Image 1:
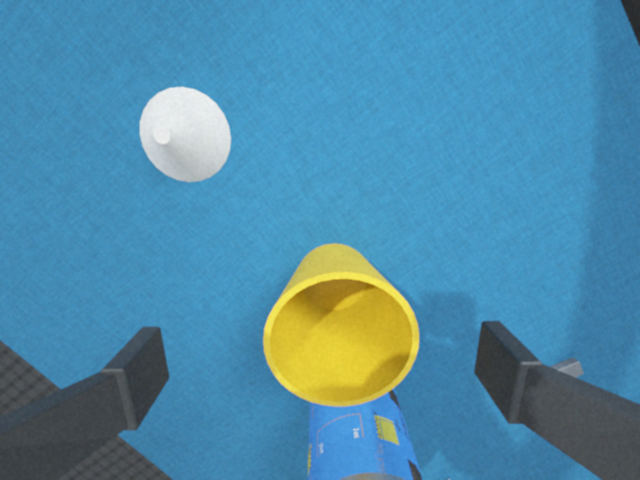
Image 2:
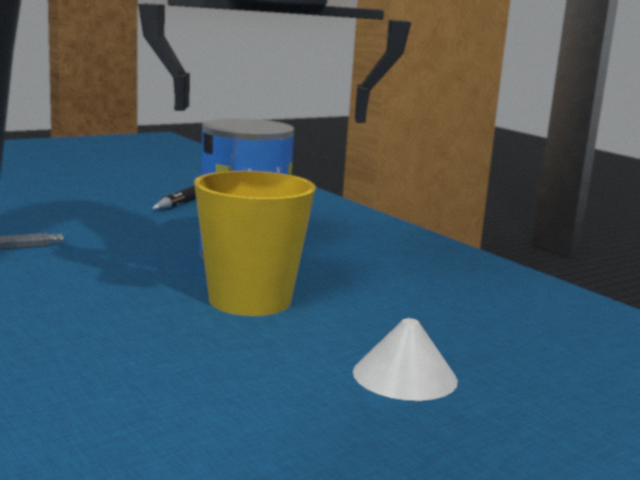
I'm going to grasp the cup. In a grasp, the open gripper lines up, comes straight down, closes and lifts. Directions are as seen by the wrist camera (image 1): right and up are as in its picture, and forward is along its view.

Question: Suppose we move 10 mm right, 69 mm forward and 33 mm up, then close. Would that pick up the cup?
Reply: No.

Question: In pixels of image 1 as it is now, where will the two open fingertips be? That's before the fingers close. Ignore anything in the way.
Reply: [243, 250] and [435, 247]

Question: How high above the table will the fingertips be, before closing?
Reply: 67 mm

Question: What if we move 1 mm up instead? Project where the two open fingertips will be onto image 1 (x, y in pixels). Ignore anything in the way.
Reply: [165, 348] and [477, 343]

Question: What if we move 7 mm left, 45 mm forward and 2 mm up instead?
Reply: [196, 315] and [417, 312]

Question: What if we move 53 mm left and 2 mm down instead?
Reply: [12, 359] and [323, 354]
